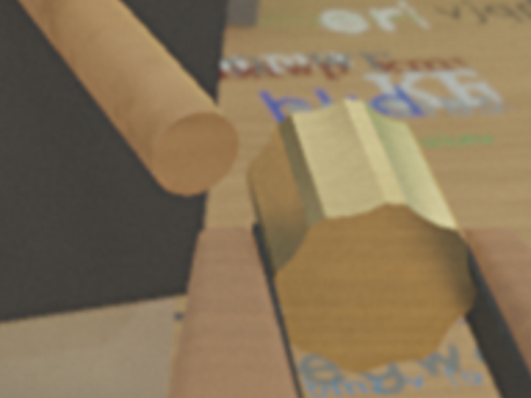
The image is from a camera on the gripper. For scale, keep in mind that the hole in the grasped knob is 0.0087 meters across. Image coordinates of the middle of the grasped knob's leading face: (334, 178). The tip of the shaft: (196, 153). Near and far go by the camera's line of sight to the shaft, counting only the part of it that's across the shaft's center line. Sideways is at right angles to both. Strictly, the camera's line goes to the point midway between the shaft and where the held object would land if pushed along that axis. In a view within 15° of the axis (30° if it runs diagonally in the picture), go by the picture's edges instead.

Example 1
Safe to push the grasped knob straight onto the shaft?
Not yet. Tilt the grasped knob's rear end 13° to the right and 12° away from the viewer, pivoting on its leading end. Shift the grasped knob 7 mm to the left and 7 mm toward the viewer. Then push it straight on.
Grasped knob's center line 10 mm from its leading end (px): (355, 238)
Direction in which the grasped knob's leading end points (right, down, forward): [-0.01, -0.47, 0.88]
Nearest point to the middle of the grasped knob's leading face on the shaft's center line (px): (228, 192)
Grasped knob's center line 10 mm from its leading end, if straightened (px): (391, 237)
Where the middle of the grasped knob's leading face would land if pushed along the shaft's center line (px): (297, 141)
